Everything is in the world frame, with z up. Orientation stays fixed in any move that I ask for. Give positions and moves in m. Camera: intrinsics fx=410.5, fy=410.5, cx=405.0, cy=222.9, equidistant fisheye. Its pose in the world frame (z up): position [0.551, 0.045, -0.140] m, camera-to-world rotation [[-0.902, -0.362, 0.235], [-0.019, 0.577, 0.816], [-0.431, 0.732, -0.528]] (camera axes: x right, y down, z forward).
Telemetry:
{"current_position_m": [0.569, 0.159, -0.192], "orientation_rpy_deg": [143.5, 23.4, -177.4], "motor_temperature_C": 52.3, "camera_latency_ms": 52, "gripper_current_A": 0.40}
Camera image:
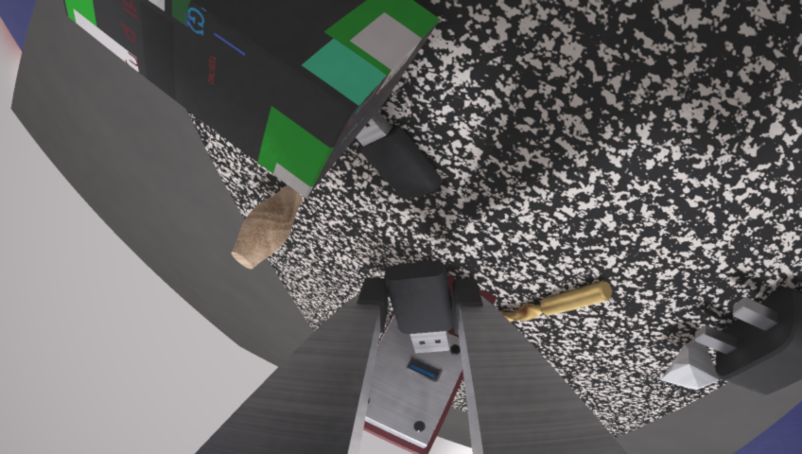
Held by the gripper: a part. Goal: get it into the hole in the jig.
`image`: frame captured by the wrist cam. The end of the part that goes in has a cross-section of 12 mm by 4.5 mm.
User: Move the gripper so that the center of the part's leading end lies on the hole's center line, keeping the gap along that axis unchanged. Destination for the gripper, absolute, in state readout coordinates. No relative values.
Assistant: [0.569, 0.159, -0.188]
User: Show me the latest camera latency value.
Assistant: 52 ms
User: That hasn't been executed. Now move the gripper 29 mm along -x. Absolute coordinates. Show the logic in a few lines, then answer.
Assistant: Now at [0.569, 0.159, -0.192]
Move by [-0.029, 0.000, 0.000]
x: 0.569 - 0.029 = 0.540
y: 0.159 + 0.000 = 0.159
z: -0.192 + 0.000 = -0.192
Answer: [0.540, 0.159, -0.192]
